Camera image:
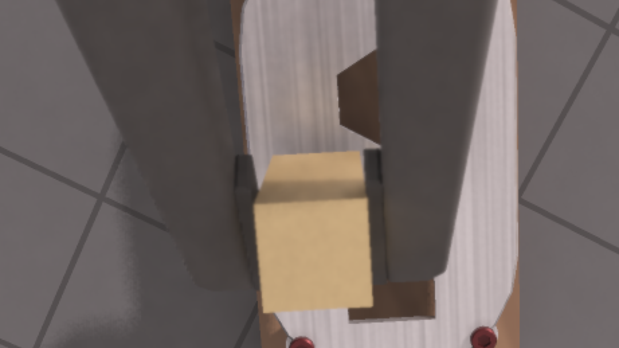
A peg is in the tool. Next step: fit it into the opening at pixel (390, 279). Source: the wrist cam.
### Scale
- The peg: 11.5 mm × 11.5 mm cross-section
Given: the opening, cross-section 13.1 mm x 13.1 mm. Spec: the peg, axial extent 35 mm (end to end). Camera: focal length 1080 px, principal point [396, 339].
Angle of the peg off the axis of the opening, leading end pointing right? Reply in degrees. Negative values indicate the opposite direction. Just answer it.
-1
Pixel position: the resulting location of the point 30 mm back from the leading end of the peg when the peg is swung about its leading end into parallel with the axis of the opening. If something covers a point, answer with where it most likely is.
[311, 250]
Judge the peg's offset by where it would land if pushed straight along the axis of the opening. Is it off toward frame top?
Yes
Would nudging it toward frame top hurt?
Yes
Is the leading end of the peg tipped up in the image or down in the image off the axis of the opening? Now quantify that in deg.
Down, 1°
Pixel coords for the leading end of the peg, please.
[319, 196]
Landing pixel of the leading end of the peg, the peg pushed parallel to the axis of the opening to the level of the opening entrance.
[320, 182]
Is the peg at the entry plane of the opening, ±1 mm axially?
No
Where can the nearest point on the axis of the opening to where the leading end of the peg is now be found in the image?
[392, 298]
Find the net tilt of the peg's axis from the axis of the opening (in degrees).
1°
